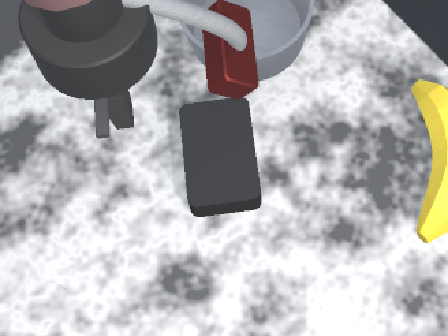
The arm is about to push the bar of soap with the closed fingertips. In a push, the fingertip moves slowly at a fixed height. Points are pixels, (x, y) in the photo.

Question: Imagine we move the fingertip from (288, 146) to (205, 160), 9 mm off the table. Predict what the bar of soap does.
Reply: It slides along with almost no turn.
